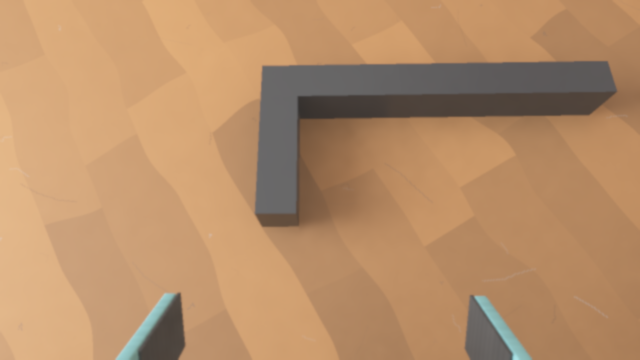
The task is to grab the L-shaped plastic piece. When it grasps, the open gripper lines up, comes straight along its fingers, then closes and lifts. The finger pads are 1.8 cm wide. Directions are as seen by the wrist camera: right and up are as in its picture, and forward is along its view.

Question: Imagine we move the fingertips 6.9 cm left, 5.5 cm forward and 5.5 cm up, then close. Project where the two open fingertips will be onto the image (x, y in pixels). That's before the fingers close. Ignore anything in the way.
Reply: (66, 148) and (261, 148)

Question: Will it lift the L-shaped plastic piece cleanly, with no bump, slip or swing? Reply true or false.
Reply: false
